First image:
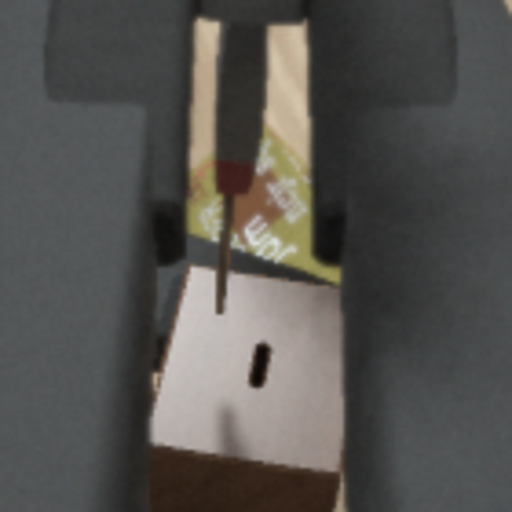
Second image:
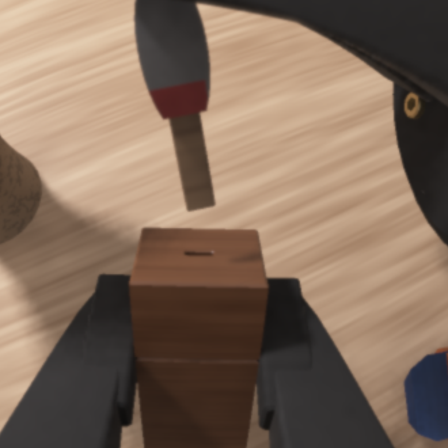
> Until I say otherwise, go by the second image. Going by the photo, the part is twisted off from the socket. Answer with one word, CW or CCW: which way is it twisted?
CCW
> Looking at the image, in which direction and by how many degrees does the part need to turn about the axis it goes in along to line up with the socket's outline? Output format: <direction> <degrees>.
clockwise 9.2
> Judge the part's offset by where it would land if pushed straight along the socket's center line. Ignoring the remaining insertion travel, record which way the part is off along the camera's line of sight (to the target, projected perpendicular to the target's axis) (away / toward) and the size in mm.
Toward, 3.4 mm
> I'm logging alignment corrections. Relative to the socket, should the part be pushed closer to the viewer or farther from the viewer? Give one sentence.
It should be pushed farther from the viewer.
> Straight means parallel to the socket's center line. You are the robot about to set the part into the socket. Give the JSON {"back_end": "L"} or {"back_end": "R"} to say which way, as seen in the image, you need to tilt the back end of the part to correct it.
{"back_end": "R"}
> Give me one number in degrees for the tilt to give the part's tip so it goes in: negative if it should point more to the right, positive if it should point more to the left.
+10.4°
